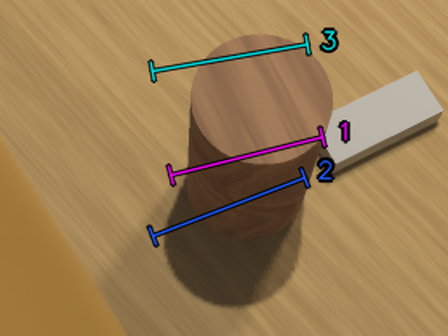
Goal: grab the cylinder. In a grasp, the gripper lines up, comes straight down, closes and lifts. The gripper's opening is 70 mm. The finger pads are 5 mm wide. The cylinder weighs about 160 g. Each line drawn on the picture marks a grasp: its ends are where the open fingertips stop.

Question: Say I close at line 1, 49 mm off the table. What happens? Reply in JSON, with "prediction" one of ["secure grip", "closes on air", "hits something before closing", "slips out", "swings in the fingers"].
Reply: {"prediction": "secure grip"}
